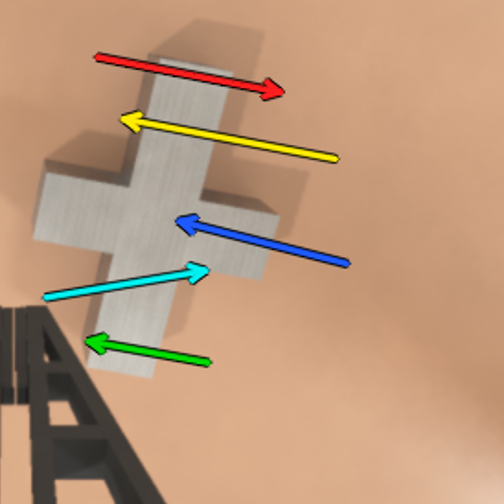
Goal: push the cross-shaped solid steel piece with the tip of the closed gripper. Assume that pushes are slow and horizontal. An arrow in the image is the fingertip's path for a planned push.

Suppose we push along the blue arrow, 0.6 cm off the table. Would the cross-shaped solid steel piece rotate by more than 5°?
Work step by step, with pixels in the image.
The push goes from (346, 263) to (179, 221).
In the image, it goes mostly left.
The center of mass is at (149, 218). Projected to the push's height, it's at (147, 214).
The push's line passes through the center of mass.
Pushing left, through the center of mass, slides it with almost no turn.
Answer: No.
